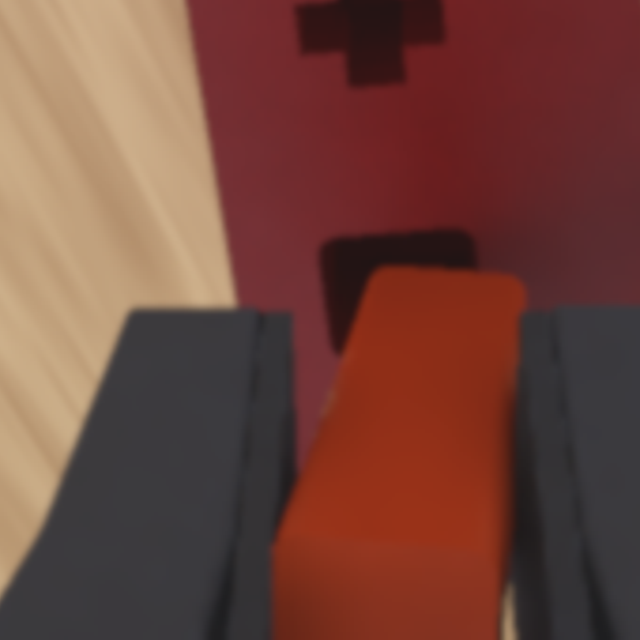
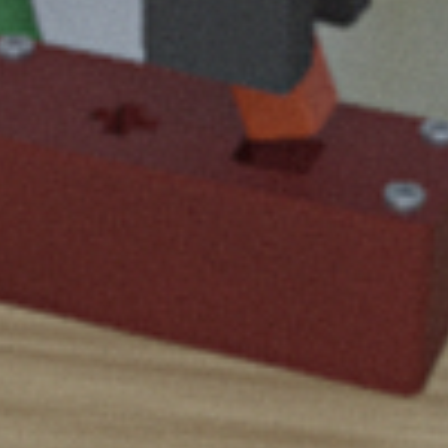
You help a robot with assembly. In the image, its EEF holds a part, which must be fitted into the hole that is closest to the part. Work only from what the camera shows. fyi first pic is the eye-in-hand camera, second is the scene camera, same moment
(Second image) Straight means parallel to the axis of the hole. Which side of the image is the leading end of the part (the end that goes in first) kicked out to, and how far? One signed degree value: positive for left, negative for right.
-21°
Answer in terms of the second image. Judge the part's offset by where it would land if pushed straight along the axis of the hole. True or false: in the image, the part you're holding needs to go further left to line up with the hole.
True
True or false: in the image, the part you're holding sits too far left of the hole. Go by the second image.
False
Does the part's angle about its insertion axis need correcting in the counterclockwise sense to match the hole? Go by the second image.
Yes.
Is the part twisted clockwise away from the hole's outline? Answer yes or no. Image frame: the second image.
Yes
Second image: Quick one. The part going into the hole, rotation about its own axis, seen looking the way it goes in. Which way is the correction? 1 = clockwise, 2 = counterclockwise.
2
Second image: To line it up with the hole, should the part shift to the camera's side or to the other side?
the camera's side
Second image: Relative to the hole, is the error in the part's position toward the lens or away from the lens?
Away from the lens
